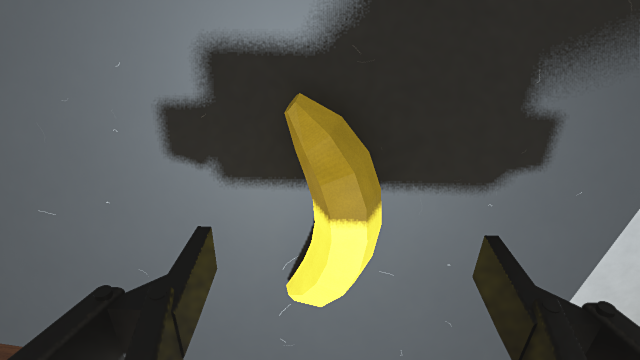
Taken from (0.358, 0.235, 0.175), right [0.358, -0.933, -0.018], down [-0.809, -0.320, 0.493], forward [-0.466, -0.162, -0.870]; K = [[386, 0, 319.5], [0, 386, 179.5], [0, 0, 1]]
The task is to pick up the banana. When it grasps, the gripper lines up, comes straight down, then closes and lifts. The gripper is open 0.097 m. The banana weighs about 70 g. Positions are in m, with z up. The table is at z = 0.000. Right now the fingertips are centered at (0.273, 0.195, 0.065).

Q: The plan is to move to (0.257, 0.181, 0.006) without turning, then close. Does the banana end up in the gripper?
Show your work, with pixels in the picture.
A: Open fingertips: (262, 206) and (446, 211)
Their height above the table: 0.006 m
Way in: clear.
The fingers overlap it by 0.024 m from their tips.
Width at the pads: 0.034 m
Once gripped, the pads press on it about 5° from head-on.
Weight: about 70 g
Center of mass: (335, 221), 0.006 m horizontally from the middle of where it's gripped
The pads can hold that.
Answer: Yes.

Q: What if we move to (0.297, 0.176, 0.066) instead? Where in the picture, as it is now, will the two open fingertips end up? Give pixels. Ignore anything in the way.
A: (282, 215) and (563, 224)

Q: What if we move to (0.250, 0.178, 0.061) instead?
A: (243, 295) and (478, 303)
